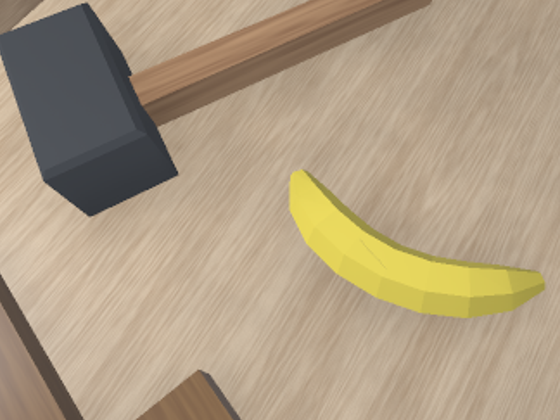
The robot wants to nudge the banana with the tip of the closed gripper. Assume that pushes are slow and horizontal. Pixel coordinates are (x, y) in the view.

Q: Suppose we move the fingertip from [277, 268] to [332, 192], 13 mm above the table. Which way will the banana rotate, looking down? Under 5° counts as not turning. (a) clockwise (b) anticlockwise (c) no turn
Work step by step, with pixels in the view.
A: In the view, it goes mostly up.
The center of mass is at [395, 258].
The push's line passes left of the center of mass.
Pushing up, left of the center of mass, turns it clockwise.
Answer: a
